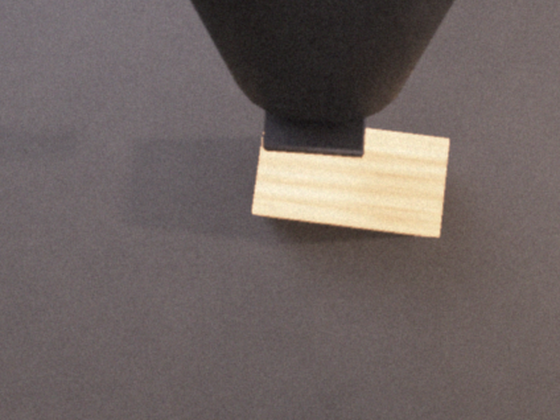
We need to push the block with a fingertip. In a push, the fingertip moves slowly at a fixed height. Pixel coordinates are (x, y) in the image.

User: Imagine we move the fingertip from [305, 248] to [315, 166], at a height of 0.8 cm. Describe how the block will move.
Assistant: It slides, and turns clockwise by about 45° (seen from above).
